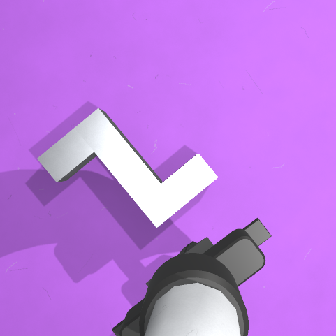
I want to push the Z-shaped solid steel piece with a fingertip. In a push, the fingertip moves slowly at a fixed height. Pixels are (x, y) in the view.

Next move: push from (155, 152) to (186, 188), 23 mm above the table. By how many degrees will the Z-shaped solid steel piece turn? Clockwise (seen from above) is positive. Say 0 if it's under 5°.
8
